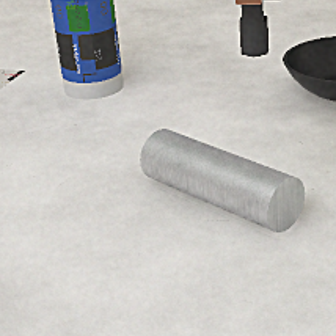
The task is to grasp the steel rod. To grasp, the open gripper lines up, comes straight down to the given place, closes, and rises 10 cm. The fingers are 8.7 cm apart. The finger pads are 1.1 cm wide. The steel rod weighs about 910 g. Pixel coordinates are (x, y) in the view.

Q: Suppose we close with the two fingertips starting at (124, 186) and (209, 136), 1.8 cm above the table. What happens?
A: It swings in the fingers, since they grip too far from its center of mass.
